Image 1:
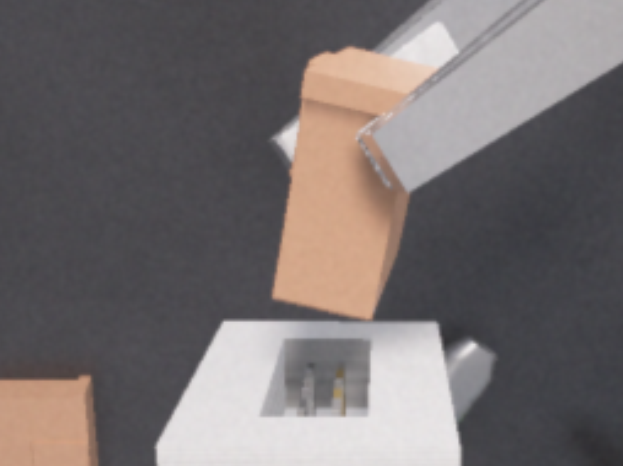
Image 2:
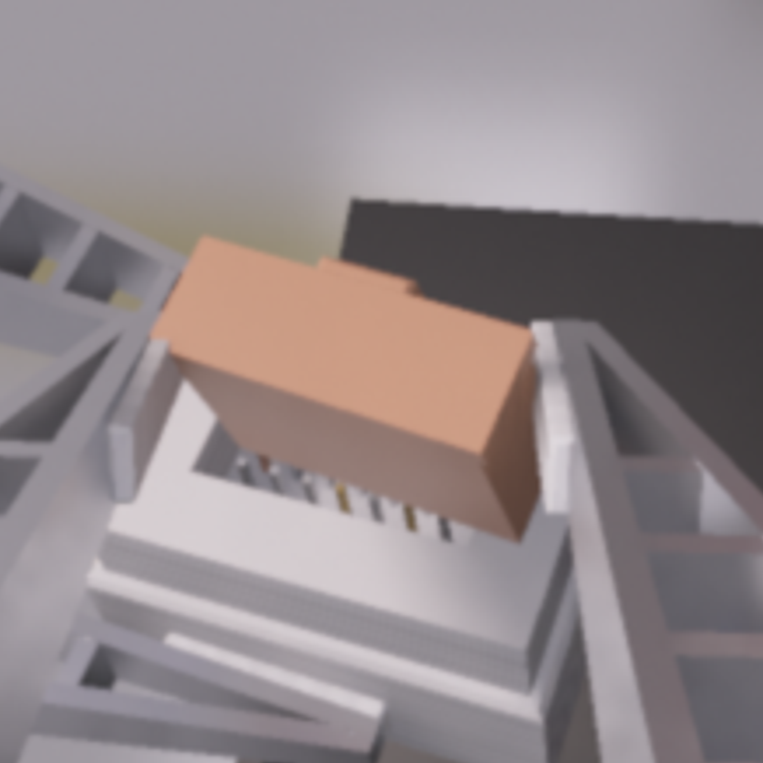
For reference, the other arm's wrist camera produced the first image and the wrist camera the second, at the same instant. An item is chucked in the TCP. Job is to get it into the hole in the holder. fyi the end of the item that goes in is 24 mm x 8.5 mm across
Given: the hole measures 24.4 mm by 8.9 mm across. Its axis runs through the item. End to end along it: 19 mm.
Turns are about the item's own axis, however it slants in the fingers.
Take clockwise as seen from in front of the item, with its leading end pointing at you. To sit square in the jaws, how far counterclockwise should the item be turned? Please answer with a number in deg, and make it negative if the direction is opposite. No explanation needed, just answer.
-23
